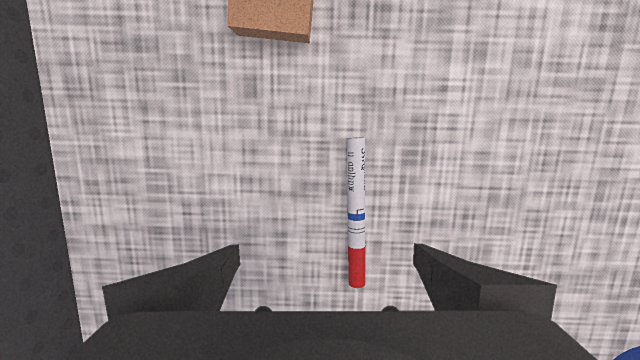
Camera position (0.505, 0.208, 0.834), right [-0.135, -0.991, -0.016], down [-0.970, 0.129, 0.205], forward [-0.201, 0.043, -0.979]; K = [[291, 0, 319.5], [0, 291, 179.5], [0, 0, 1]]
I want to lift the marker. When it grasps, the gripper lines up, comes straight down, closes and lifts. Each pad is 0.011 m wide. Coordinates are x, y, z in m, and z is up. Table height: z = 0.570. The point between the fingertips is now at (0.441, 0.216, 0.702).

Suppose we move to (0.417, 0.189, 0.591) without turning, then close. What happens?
The fingers miss it, and close on air.

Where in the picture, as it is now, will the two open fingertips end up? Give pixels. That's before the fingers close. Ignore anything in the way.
(311, 218) and (408, 217)

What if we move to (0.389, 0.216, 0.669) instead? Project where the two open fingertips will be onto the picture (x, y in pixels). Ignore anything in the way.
(270, 305) and (403, 304)

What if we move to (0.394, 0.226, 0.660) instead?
(256, 290) and (383, 290)
